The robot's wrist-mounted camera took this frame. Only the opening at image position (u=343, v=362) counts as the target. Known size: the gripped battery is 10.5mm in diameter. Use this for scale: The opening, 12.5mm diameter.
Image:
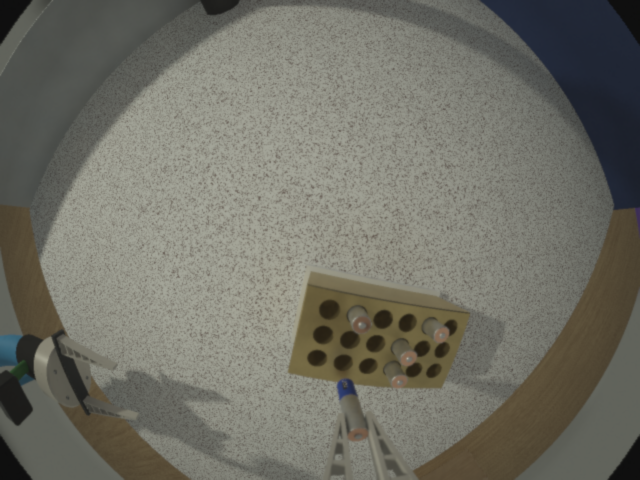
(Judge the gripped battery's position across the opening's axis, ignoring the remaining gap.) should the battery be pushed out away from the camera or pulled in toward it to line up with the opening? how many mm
pulled in toward the camera, 11.5 mm

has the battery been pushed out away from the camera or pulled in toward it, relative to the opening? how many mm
pushed out away from the camera, 11.5 mm

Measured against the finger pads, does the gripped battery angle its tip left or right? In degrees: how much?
2° left
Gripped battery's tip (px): (345, 384)
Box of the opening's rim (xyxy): [333, 354, 353, 370]
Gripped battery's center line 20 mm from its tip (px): (350, 404)
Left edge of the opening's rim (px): (333, 364)
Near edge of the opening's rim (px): (341, 354)
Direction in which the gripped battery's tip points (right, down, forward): [-0.04, 0.01, 1.00]
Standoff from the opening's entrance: 8.4 mm
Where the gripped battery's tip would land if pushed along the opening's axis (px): (343, 377)
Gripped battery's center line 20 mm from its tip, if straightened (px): (348, 405)
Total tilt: 2°
